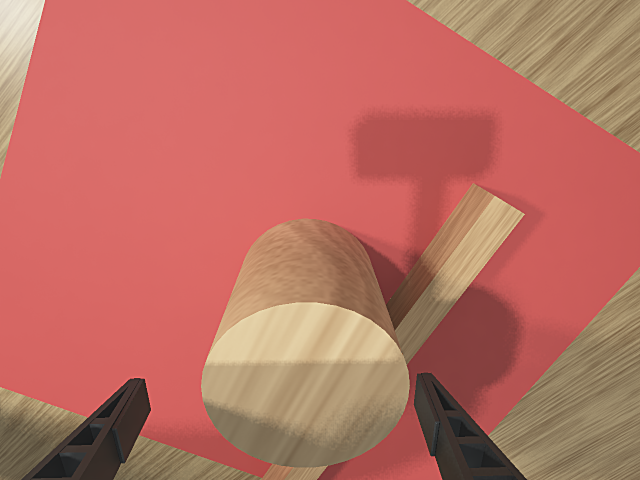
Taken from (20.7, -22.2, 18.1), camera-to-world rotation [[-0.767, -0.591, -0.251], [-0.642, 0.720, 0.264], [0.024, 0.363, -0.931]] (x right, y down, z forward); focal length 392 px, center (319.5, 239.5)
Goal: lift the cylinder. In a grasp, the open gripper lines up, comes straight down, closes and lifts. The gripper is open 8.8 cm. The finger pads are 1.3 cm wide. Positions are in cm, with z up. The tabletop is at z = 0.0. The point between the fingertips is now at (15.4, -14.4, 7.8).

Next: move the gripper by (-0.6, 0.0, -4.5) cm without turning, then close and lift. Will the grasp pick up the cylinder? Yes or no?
Yes
